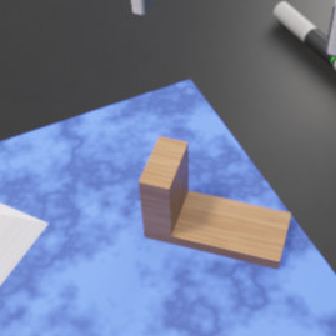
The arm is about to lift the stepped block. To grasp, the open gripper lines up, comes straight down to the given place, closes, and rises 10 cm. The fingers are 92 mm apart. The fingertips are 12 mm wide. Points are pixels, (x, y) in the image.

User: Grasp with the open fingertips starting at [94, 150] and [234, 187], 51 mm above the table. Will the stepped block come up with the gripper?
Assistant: Yes.
